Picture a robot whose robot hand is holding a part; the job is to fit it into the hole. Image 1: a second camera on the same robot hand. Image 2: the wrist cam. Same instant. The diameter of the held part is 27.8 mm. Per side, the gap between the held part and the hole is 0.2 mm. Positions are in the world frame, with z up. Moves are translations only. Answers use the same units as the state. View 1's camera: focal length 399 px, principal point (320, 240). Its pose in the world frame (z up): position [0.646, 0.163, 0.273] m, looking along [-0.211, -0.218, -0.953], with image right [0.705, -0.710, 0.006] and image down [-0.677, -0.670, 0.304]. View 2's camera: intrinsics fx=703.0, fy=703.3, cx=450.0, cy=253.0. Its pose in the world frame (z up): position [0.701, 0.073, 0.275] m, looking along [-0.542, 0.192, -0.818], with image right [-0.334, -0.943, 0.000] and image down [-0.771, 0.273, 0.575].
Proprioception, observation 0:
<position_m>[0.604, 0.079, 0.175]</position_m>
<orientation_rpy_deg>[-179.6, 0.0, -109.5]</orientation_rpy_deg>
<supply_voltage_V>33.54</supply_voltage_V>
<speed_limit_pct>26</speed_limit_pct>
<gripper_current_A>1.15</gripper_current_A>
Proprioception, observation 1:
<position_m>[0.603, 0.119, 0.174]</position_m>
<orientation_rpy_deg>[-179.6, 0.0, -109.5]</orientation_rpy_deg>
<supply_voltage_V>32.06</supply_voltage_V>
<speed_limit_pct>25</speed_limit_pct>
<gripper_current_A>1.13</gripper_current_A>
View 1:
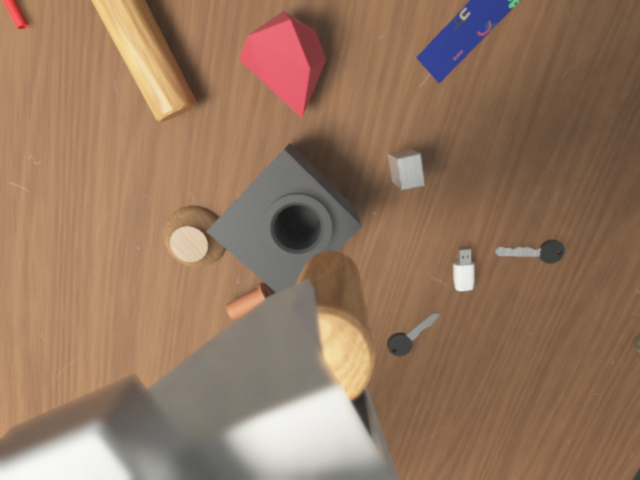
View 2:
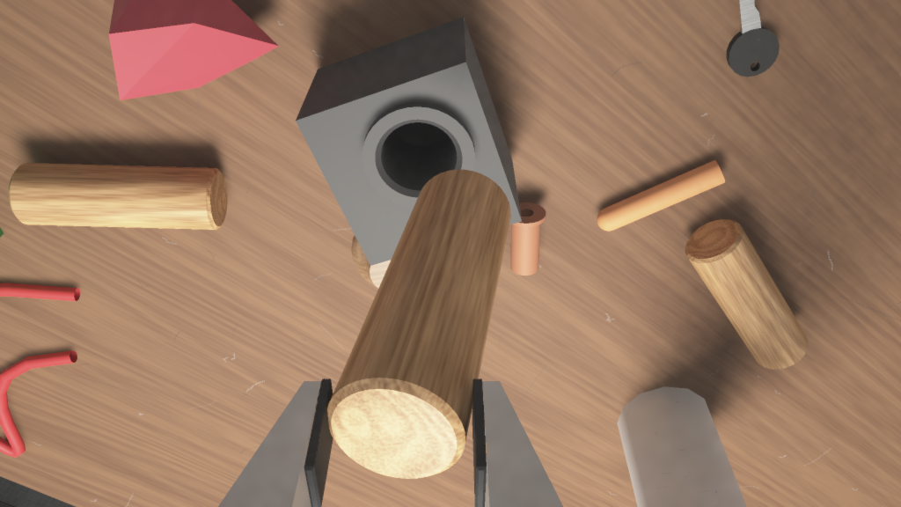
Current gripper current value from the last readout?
1.13 A
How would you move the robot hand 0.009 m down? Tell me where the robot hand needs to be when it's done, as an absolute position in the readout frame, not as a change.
[0.603, 0.119, 0.165]
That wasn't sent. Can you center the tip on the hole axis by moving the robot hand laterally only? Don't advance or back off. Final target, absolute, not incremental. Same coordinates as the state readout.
[0.596, 0.138, 0.174]
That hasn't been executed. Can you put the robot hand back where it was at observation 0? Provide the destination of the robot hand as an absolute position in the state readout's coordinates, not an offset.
[0.604, 0.079, 0.175]
